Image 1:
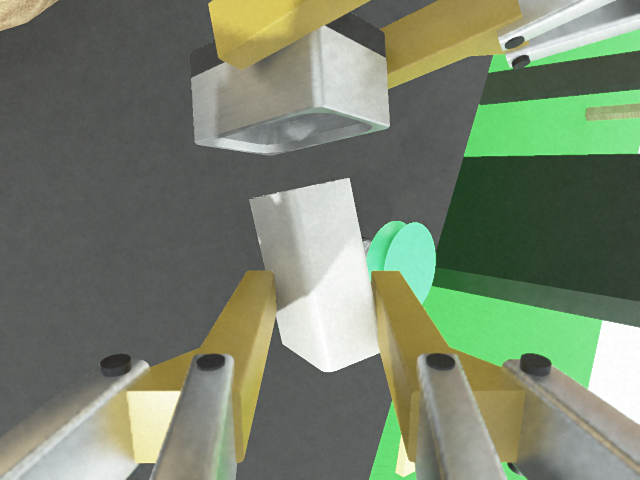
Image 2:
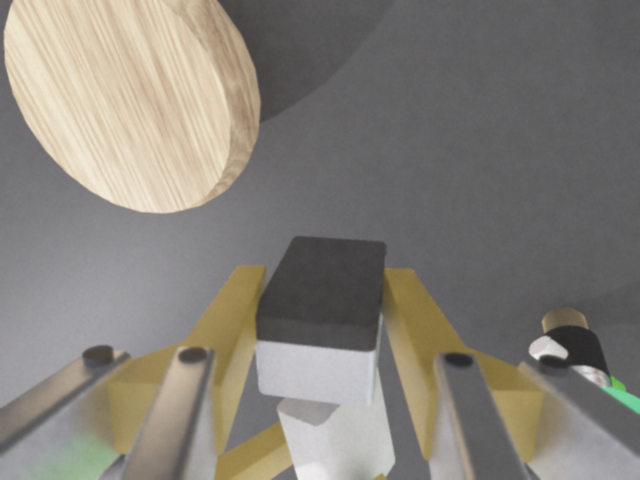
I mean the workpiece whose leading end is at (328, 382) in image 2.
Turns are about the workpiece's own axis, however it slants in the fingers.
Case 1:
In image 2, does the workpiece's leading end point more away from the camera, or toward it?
Toward
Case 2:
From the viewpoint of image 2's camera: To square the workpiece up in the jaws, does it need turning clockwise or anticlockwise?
Clockwise
